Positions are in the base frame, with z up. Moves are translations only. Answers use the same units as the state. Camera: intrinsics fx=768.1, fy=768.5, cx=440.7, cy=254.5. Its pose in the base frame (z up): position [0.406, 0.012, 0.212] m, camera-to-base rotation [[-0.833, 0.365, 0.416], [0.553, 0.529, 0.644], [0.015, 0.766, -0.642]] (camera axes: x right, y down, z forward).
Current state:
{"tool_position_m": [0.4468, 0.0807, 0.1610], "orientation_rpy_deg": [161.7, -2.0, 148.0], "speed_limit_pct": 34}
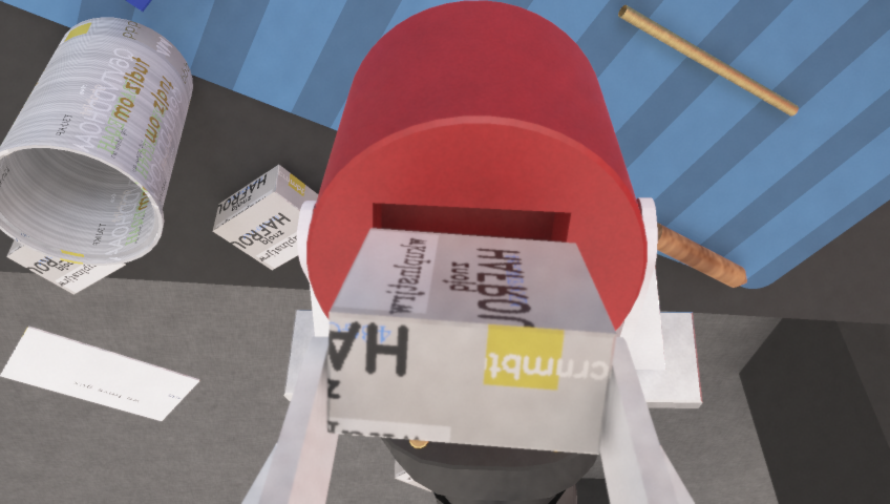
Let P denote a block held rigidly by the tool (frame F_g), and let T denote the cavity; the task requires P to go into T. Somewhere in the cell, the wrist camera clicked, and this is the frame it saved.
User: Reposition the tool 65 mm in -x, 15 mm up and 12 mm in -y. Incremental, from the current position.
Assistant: [-0.0650, -0.0120, 0.0150]
